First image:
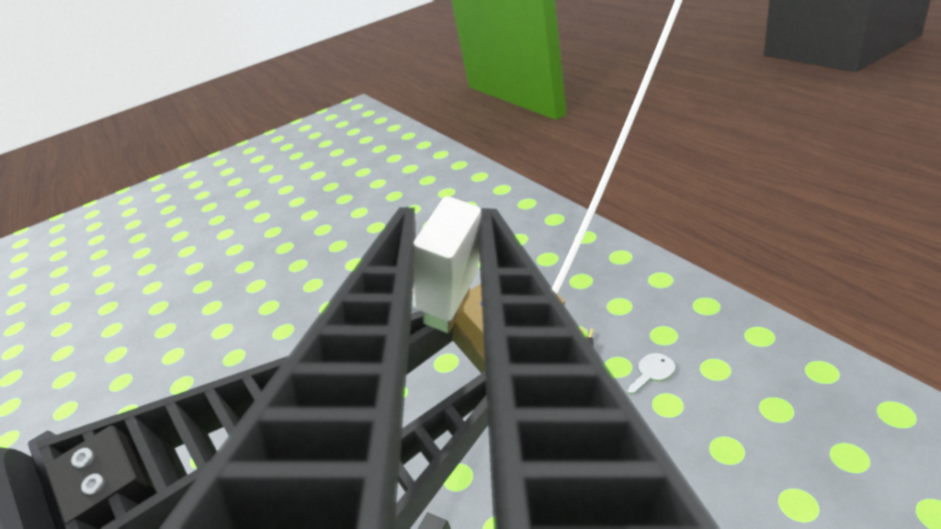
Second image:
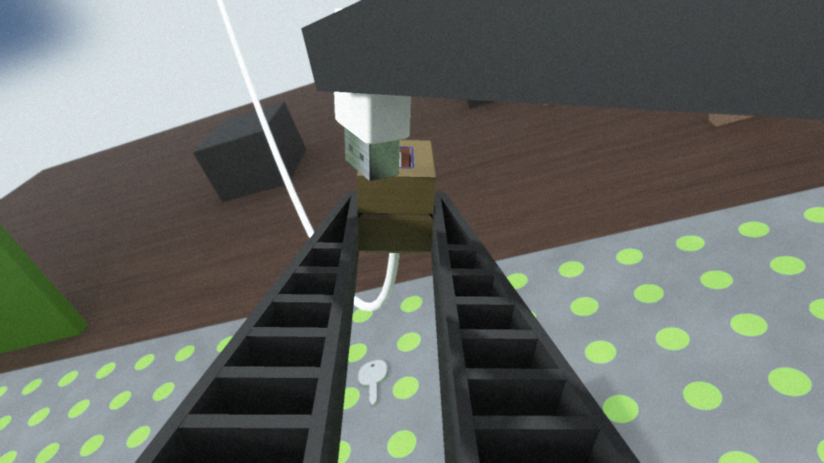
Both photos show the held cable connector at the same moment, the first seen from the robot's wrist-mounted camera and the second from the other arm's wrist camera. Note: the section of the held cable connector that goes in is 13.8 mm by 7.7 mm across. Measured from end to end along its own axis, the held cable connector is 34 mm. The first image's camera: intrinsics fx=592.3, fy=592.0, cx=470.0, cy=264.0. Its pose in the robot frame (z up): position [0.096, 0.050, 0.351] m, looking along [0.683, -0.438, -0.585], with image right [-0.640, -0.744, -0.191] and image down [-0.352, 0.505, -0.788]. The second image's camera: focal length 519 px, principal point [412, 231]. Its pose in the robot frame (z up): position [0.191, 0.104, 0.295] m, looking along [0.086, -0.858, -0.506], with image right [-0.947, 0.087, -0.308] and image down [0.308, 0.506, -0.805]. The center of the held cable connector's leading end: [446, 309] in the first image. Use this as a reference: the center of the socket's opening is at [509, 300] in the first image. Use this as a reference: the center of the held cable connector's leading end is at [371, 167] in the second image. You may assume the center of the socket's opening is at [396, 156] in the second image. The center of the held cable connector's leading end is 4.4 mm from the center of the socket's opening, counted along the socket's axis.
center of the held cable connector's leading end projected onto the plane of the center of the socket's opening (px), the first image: [446, 318]

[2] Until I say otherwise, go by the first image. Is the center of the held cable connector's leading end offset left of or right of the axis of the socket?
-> left
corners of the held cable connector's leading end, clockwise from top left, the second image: [345, 160], [373, 155], [399, 175], [369, 181]

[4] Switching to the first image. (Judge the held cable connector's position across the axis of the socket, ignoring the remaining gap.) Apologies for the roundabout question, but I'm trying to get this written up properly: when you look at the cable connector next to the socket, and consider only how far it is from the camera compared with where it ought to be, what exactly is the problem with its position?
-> It's too close to the camera

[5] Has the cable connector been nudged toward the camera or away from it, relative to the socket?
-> Toward it
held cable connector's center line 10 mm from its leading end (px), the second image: [371, 127]
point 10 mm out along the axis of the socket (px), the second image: [397, 120]
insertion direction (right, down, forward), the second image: [-0.03, 0.86, 0.51]

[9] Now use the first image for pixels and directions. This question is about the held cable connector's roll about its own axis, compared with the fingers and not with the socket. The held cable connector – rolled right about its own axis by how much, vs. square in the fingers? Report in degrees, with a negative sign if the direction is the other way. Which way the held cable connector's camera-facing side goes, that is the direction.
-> -25

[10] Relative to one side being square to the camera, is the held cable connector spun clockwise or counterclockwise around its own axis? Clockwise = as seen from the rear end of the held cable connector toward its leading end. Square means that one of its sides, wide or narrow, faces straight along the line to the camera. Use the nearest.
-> clockwise

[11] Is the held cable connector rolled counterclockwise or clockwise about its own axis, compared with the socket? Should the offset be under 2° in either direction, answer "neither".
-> counterclockwise

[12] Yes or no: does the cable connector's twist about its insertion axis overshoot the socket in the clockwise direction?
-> No
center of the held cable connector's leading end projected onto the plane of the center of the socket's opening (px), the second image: [371, 184]
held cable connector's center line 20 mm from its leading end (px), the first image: [447, 263]
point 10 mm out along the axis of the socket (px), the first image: [512, 279]
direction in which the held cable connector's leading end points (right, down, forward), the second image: [-0.03, 0.86, 0.51]

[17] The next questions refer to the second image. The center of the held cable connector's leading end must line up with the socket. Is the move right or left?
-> right
